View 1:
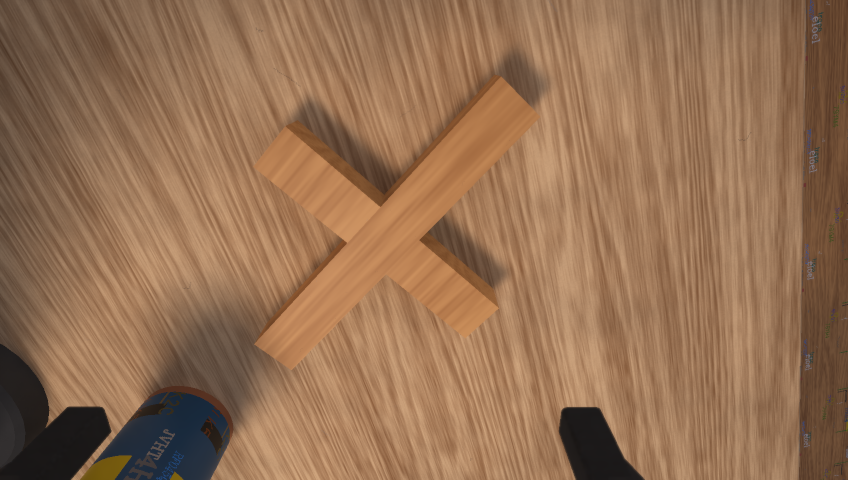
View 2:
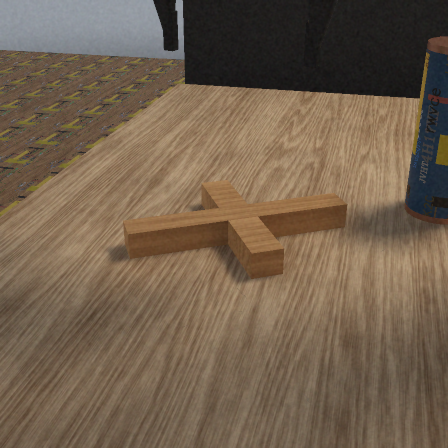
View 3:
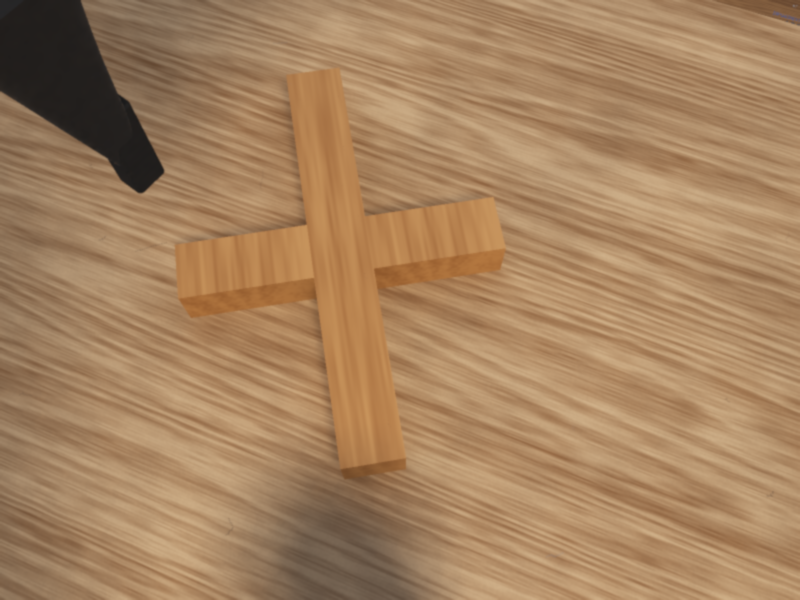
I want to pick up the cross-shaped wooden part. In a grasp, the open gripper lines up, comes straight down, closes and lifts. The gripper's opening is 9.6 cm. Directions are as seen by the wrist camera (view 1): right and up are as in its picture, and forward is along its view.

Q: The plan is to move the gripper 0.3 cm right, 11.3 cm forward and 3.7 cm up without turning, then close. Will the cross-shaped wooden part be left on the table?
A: No

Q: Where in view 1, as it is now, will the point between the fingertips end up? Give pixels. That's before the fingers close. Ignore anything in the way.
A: (389, 241)

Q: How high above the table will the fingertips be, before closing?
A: 1.4 cm

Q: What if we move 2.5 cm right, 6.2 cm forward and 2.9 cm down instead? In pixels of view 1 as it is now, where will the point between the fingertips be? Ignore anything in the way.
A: (441, 433)

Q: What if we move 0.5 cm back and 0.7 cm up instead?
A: (329, 394)
